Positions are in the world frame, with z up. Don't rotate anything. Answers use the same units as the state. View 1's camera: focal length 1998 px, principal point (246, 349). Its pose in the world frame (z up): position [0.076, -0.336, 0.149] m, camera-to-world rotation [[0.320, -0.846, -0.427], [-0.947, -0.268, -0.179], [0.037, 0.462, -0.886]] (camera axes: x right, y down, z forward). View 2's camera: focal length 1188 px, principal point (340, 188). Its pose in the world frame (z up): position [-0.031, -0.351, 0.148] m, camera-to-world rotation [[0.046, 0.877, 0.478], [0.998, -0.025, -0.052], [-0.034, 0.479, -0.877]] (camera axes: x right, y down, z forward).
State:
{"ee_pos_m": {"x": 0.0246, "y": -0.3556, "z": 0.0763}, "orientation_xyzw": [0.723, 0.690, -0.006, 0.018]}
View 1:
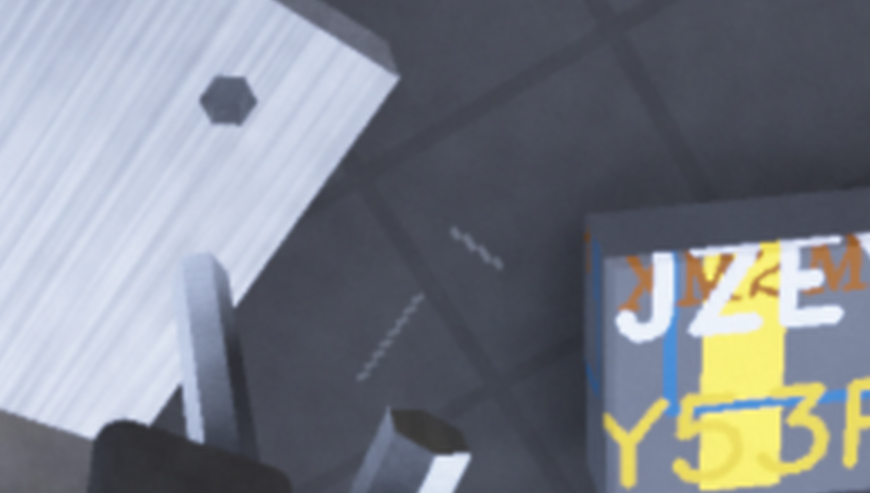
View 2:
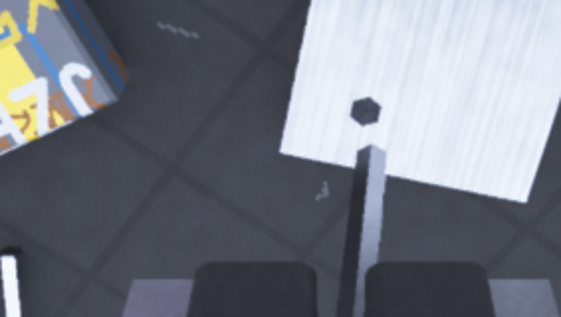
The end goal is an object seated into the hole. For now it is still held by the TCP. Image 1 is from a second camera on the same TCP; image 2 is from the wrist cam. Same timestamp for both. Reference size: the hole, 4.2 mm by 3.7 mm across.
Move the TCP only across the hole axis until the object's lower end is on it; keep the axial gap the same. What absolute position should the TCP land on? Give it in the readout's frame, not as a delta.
{"x": 0.0289, "y": -0.3567, "z": 0.0763}
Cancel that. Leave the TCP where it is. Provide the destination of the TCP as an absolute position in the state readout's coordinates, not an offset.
{"x": 0.0246, "y": -0.3556, "z": 0.0763}
